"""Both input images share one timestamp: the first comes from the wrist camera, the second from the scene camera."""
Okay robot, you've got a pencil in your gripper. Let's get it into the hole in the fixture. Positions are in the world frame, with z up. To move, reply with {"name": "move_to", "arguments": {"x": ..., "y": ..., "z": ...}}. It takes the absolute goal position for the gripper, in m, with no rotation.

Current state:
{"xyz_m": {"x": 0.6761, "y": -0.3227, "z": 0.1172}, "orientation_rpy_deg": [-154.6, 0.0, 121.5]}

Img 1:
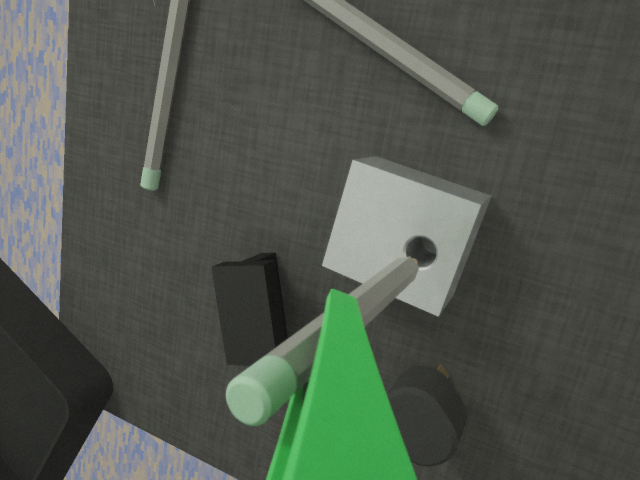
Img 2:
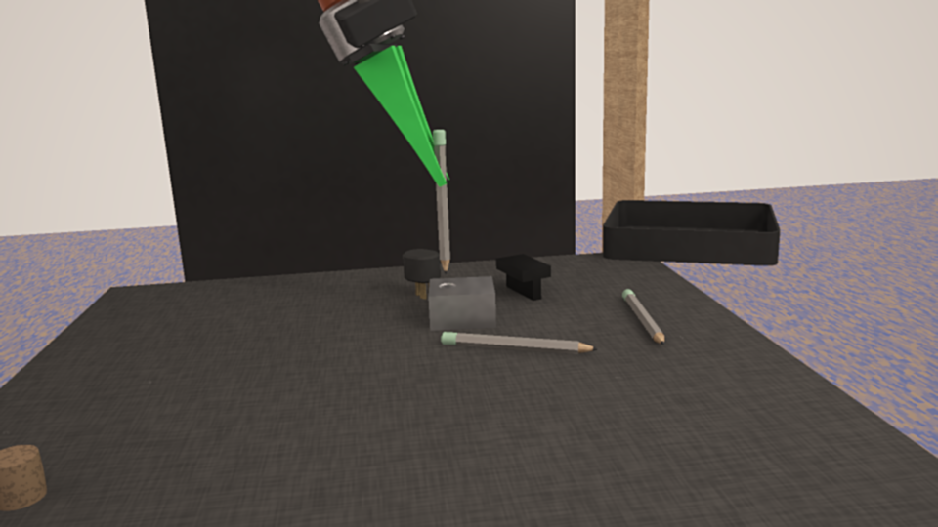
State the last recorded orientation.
[-154.6, 0.0, 121.5]

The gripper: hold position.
{"name": "move_to", "arguments": {"x": 0.6761, "y": -0.3227, "z": 0.1172}}
